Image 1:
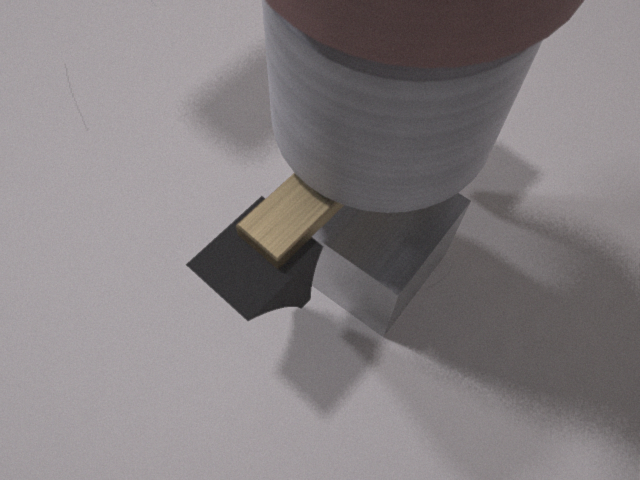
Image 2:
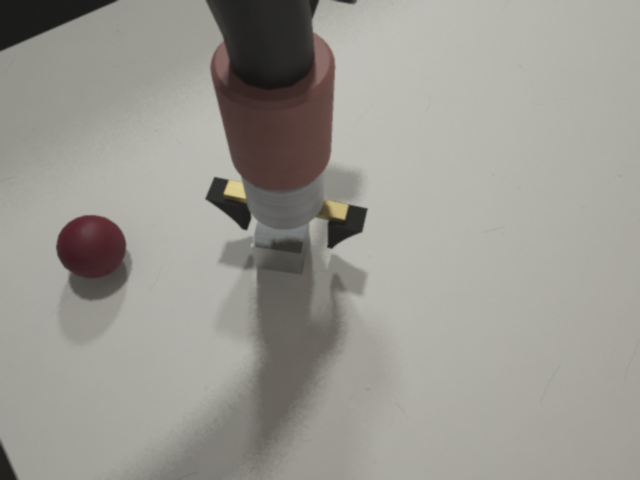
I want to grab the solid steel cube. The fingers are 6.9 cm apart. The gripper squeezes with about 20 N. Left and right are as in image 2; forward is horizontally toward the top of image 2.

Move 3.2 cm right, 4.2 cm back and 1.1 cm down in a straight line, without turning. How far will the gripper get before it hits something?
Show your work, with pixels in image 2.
Path of the gripper's tip: (288, 232) to (326, 284)
Height above the table: 2.1 cm to 1.0 cm
After 1.5 cm, a finger hits the solid steel cube at (259, 216).
Answer: About 1.5 cm
